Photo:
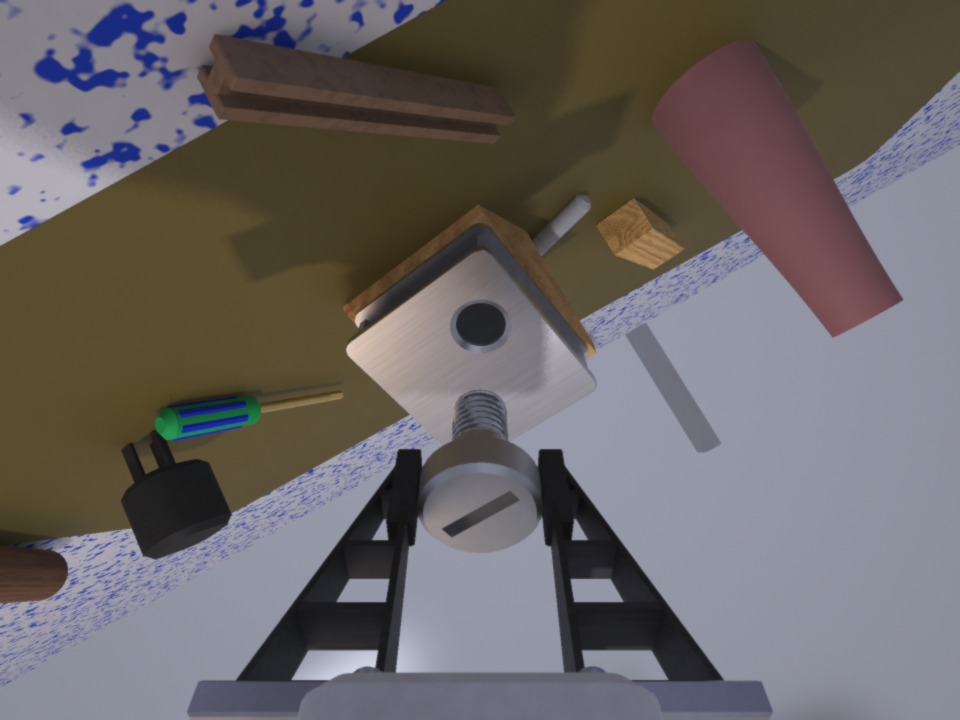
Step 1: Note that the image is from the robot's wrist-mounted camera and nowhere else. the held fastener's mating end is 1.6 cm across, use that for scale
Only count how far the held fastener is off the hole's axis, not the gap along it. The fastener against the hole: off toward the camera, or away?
away
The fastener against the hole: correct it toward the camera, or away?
toward the camera
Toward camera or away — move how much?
4.4 mm toward the camera.
